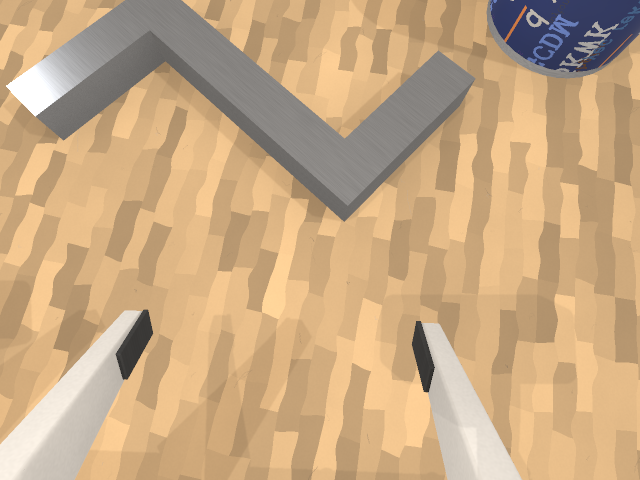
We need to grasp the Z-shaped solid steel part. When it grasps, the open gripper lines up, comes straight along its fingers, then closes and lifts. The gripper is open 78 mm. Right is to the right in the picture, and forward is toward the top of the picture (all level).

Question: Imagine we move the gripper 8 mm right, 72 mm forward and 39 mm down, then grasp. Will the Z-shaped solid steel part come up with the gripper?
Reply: No.

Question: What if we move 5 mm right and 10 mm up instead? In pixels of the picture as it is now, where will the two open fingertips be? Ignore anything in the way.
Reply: (156, 318) and (441, 330)

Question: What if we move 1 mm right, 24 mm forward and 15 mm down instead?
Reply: (178, 255) and (401, 264)

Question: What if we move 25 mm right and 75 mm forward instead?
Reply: (248, 102) and (471, 111)
